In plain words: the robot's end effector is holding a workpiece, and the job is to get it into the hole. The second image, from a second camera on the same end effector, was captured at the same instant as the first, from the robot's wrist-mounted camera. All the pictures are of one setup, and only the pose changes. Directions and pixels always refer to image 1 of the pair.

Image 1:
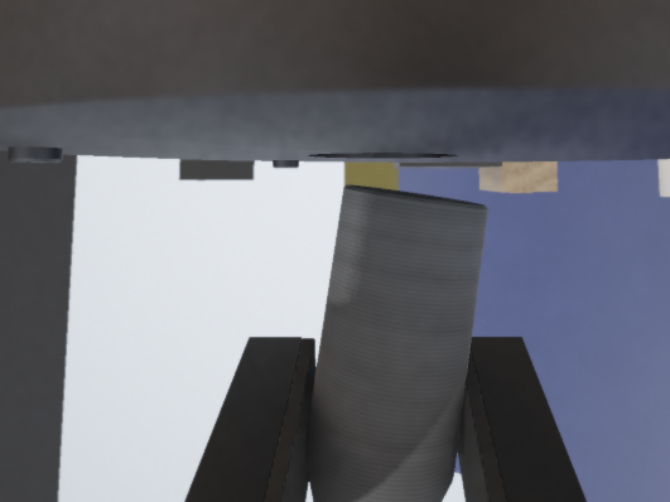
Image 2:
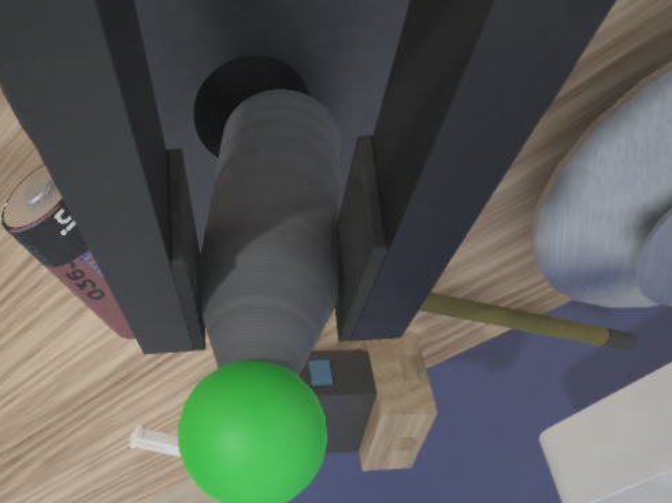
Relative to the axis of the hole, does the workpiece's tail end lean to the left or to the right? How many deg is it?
Left, 8°
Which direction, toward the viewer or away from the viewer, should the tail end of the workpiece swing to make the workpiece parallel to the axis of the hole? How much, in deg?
0°
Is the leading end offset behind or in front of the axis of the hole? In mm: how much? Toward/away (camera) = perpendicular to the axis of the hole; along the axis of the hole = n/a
Behind, 3.1 mm
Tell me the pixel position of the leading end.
(415, 194)

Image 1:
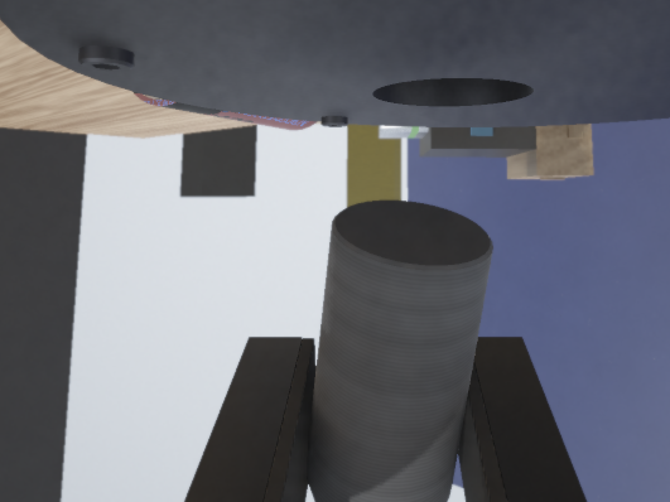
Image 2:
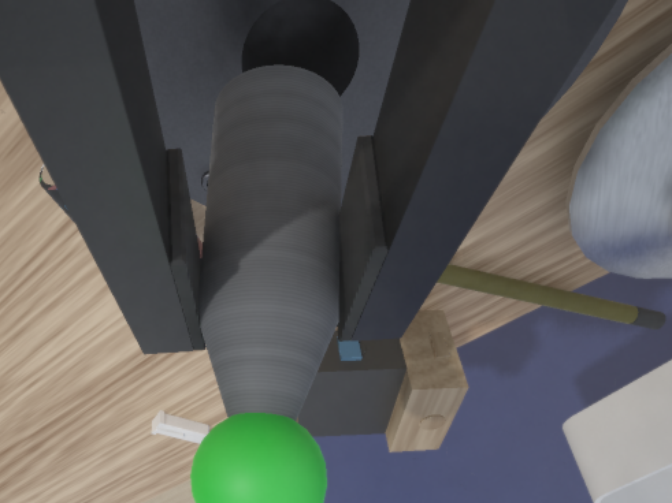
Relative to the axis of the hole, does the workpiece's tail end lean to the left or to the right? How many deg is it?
Left, 8°
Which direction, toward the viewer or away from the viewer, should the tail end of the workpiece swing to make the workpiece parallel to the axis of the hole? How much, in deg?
Toward, 19°
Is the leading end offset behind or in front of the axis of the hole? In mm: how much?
In front, 0.9 mm
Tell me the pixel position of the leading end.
(412, 228)

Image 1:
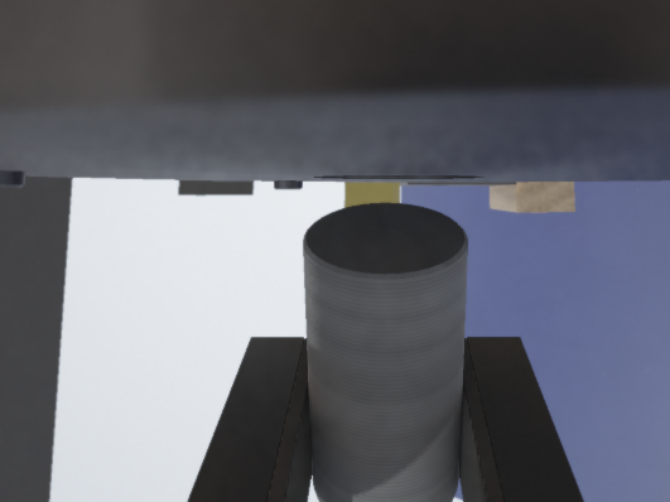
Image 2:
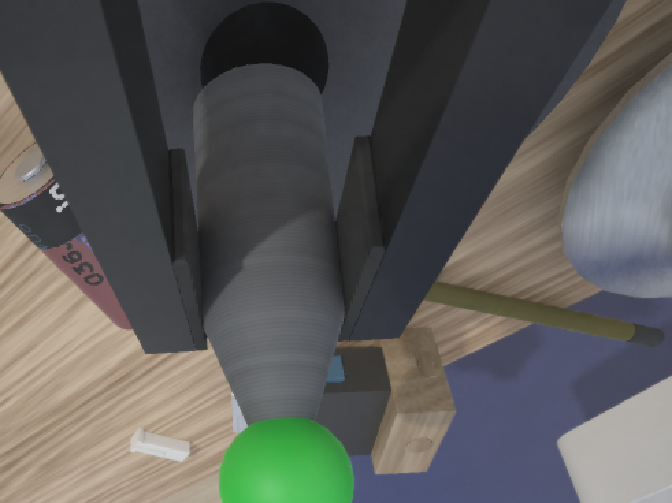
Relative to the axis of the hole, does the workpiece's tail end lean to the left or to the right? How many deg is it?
0°
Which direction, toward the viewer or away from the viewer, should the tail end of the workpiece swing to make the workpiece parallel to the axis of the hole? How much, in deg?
Toward, 22°
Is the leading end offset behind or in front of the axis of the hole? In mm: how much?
Behind, 2.8 mm
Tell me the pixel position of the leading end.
(385, 233)
